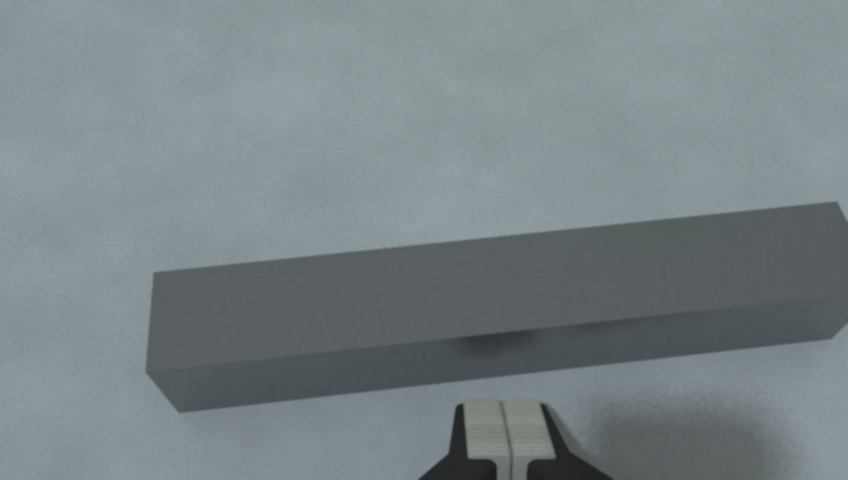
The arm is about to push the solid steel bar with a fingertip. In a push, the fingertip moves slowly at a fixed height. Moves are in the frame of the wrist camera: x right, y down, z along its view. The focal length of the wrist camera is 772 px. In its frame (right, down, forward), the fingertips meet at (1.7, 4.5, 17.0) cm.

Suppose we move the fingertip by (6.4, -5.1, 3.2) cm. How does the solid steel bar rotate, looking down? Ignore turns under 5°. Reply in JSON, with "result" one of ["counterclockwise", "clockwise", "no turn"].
{"result": "counterclockwise"}

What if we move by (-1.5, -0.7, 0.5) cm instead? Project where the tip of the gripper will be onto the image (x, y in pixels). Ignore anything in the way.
(432, 405)
